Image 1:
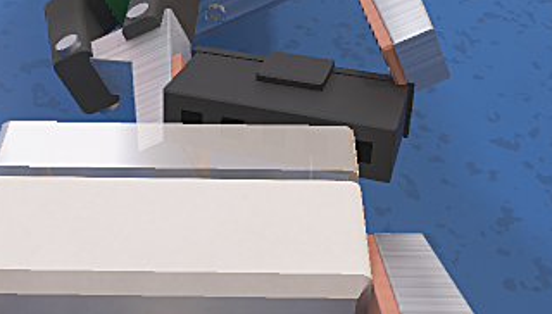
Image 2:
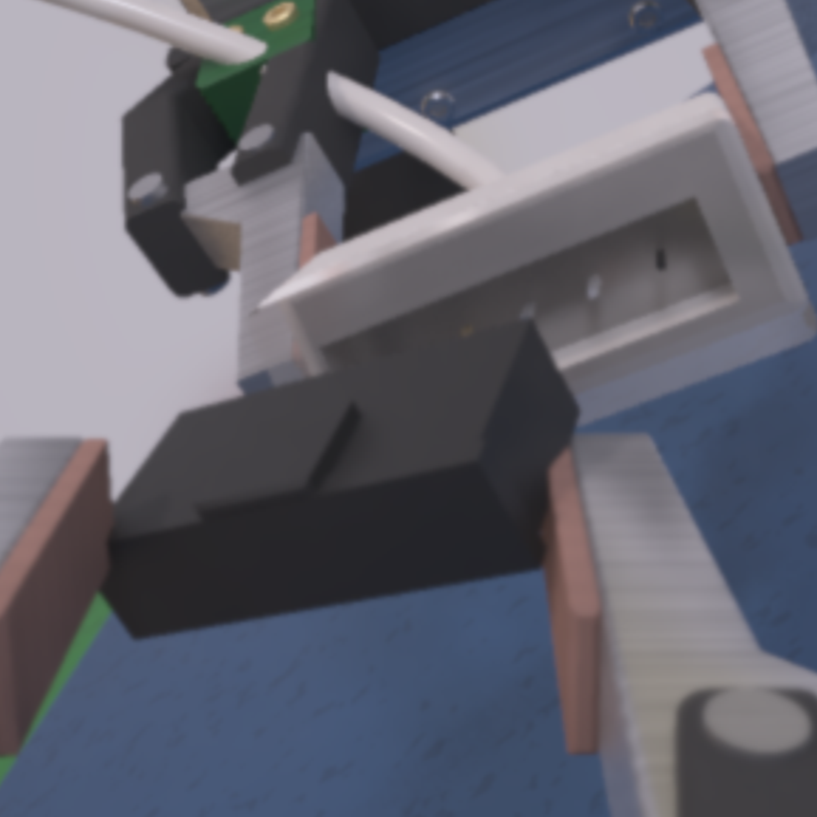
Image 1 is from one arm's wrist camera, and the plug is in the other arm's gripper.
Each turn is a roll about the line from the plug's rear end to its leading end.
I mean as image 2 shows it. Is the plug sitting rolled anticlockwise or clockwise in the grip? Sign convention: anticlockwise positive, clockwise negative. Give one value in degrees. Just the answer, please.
+28
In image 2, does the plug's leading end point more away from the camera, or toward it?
away
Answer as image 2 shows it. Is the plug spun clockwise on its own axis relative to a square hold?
no
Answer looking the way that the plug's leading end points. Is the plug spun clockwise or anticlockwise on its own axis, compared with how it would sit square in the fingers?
anticlockwise
